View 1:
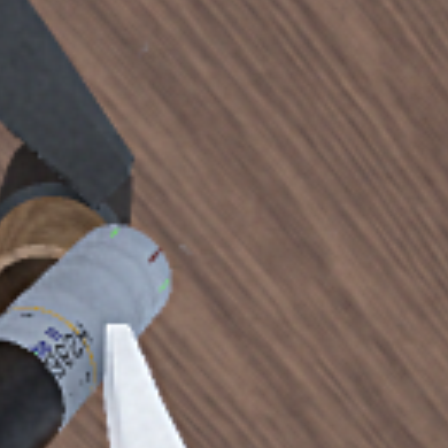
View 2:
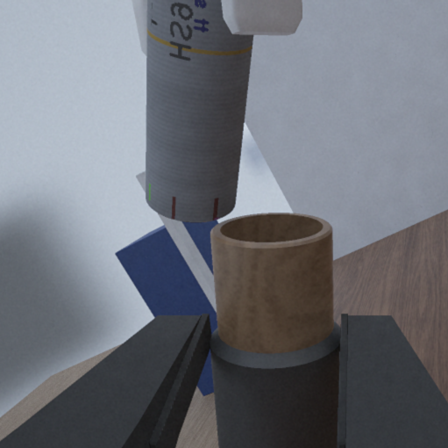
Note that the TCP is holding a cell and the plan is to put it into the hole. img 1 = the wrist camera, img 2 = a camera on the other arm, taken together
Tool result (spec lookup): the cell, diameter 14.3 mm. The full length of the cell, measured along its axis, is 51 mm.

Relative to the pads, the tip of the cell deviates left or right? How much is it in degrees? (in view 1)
27 deg right
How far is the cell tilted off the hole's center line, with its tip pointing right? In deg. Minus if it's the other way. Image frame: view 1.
19
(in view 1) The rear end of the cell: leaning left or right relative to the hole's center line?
Left
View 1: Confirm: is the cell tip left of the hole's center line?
No
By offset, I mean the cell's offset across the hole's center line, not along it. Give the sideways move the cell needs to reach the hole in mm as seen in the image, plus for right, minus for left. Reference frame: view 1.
-10.2 mm
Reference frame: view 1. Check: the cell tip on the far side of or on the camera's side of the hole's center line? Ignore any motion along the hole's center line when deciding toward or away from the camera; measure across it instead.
Camera's side
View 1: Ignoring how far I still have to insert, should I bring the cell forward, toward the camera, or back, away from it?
I should bring it back.
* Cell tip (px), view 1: (122, 272)
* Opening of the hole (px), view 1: (42, 308)
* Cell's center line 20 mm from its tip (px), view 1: (62, 337)
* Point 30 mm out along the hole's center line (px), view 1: (16, 426)
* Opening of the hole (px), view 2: (272, 227)
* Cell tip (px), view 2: (191, 200)
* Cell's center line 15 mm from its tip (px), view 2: (196, 114)
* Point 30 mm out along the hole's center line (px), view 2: (263, 27)
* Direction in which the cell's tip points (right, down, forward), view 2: [-0.20, 0.81, 0.55]
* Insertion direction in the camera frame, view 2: [0.00, 0.95, 0.32]
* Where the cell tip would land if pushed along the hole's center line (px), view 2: (193, 221)
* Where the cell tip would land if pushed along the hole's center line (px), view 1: (123, 260)
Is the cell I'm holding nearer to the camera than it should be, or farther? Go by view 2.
It's farther than it should be.
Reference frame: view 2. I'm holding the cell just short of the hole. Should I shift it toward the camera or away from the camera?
I should shift it toward the camera.
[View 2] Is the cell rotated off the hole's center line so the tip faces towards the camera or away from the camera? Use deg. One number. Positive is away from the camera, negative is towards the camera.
17
